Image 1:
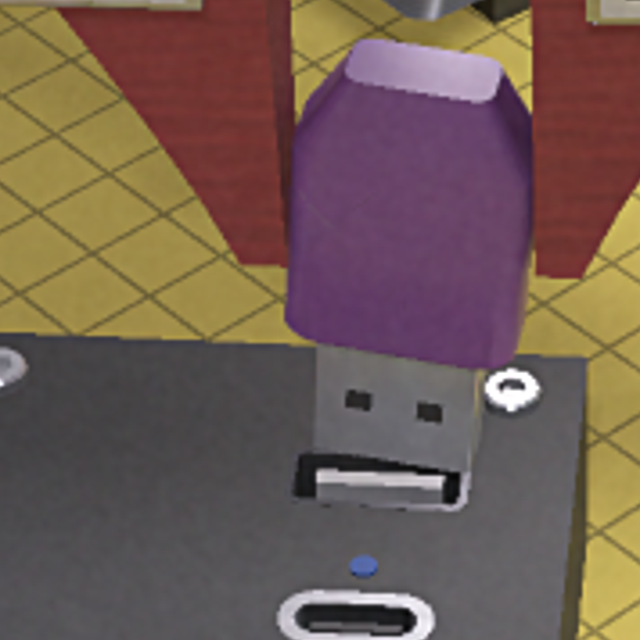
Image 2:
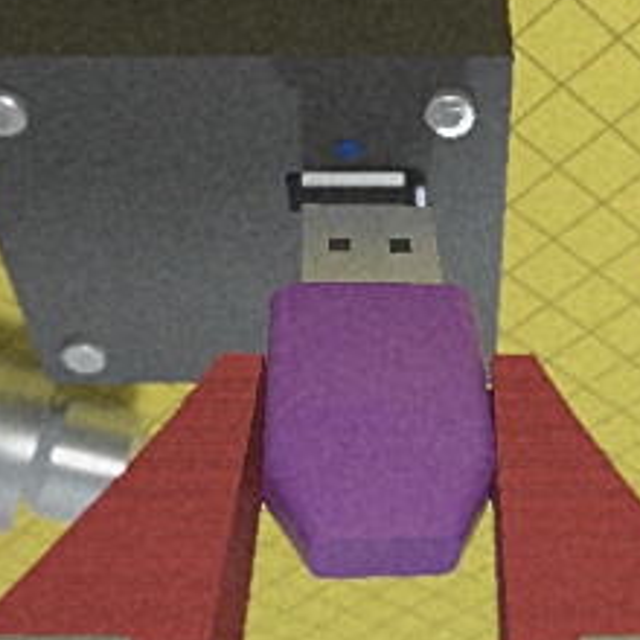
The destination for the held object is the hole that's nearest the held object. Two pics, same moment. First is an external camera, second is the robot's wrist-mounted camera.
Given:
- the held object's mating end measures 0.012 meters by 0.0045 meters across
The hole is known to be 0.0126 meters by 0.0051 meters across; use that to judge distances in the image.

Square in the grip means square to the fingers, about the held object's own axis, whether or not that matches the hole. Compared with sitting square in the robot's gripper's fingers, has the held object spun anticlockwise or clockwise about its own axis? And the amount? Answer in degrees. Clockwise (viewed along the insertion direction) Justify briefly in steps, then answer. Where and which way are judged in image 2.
Across its tip, its midline runs from [301, 220] to [430, 222]
Square in the fingers, that would run from [301, 225] to [430, 218]
So it's rolled about 6° clockwise
Answer: Clockwise, 6°
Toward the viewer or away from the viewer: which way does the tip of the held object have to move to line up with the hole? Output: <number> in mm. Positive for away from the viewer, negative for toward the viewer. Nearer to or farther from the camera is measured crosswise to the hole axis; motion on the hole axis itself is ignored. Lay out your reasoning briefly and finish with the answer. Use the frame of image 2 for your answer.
Image 2: tip at [366, 221], hole at [352, 192]
Image 1: tip at [396, 443], hole at [378, 479]
Let g be the gap along the axis, d the offset away from image 2's camera, and s the offset to the right in image 2
s ≈ 1.5 mm
In image 2 it looks 2.6 mm out along the axis: 0.64 g + 0.77 d - 0.01 s = 2.6
In image 1 it looks 2.6 mm out along the axis: 0.74 g - 0.65 d - 0.17 s = 2.6
Solving: g = 4.0 mm, d = 0.1 mm
Answer: -0.1
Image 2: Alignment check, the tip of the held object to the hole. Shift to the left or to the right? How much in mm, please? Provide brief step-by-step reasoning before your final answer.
Tip at [366, 221], hole at [352, 192]
Gap along the axis ≈ 4.0 mm
Pushed straight in, it lands at [368, 194]
Its miss has a component of 16.0 px to the right
Scale that way ≈ 10.45 px/mm
Offset = 16.0 / 10.45 = 1.5 mm
Answer: Left, 1.5 mm
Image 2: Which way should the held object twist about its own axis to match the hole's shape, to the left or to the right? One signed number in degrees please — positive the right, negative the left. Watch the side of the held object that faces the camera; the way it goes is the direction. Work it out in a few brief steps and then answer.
Across its tip, its midline runs from [301, 220] to [430, 222]
Matched to the hole, that would run from [301, 225] to [430, 218]
So it's rolled about 6° to the right
Answer: -6
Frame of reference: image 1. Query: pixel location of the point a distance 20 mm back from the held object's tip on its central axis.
[411, 236]
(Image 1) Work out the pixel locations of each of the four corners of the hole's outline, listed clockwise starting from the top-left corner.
[299, 453], [464, 460], [458, 506], [291, 498]
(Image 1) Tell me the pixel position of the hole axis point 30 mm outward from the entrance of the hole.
[363, 163]
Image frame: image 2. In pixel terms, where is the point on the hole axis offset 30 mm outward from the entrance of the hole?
[327, 449]
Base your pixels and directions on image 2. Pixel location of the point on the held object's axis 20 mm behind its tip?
[375, 389]
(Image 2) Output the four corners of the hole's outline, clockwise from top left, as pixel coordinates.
[284, 171], [417, 171], [418, 212], [289, 212]
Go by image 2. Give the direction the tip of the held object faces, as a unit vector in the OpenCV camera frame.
[-0.09, -0.67, 0.74]
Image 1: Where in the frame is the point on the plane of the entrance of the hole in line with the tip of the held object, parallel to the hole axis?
[397, 482]
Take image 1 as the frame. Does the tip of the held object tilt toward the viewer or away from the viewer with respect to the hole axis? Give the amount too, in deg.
Away, 1°
